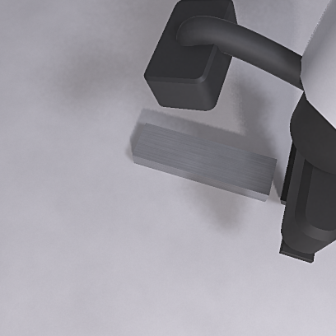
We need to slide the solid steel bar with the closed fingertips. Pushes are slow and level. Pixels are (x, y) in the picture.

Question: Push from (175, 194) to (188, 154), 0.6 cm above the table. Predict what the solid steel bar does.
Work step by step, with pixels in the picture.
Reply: In the picture, it goes mostly up.
The center of mass is at (203, 161).
The push's line passes left of the center of mass.
Pushing up, left of the center of mass, turns it clockwise.
Answer: It slides, and turns clockwise by about 25° (seen from above).
